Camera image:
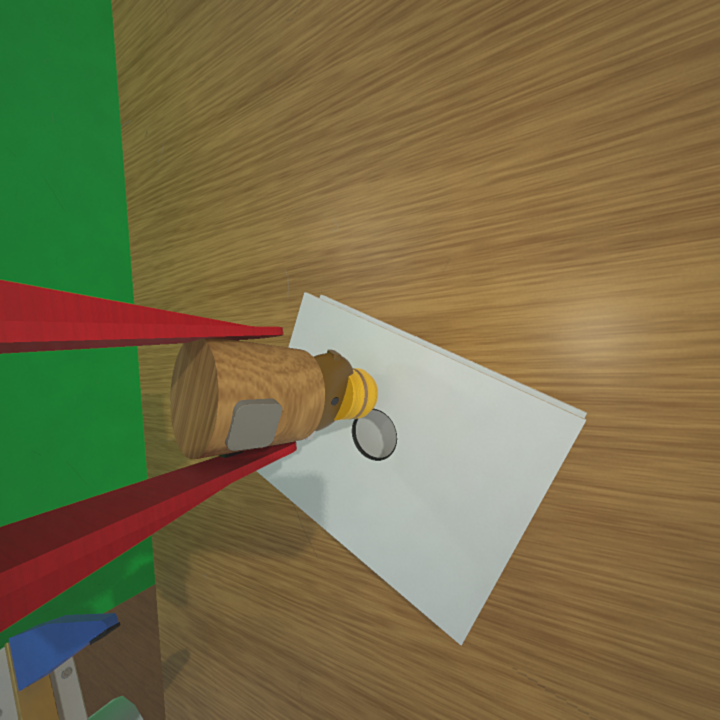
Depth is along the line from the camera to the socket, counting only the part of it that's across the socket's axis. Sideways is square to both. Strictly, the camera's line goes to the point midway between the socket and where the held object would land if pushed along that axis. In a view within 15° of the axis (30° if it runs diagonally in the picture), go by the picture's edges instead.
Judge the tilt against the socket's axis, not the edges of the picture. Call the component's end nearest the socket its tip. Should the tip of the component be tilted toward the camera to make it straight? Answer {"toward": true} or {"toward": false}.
{"toward": false}
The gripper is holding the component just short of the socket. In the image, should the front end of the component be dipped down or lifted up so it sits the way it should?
up
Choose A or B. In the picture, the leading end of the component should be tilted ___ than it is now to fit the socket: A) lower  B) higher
B
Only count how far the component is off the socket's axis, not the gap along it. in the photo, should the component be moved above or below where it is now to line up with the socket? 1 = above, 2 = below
2
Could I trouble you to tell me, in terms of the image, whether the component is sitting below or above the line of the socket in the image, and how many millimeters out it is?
Above, 15.6 mm
